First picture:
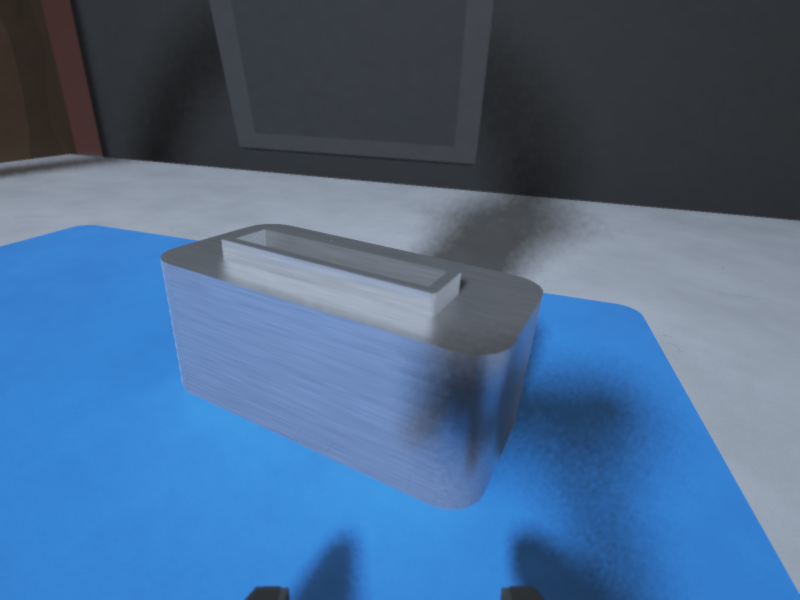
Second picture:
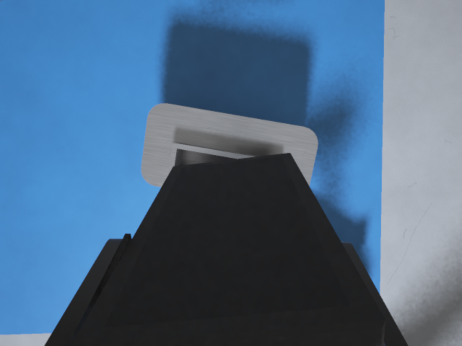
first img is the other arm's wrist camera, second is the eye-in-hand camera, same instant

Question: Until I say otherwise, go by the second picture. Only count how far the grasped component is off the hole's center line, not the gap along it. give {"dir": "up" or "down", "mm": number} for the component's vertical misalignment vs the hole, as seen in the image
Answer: {"dir": "up", "mm": 3.6}

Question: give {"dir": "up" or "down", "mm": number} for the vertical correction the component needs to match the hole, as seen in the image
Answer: {"dir": "down", "mm": 3.6}

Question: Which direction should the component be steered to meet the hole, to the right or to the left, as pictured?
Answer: It should be steered to the left.

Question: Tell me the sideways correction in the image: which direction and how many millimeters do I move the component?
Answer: Left, 5.0 mm

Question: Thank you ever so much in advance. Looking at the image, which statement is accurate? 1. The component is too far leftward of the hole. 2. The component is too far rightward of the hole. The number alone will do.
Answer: 2

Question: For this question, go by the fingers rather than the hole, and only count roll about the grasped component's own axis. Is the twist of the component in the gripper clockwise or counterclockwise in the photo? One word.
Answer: counterclockwise

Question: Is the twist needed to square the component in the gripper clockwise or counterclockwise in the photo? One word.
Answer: clockwise

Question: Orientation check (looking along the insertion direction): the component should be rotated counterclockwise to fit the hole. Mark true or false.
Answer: False

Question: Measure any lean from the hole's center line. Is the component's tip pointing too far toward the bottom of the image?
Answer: No

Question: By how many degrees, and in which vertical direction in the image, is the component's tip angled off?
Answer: 13° up

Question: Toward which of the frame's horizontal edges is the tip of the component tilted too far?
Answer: Toward the top edge
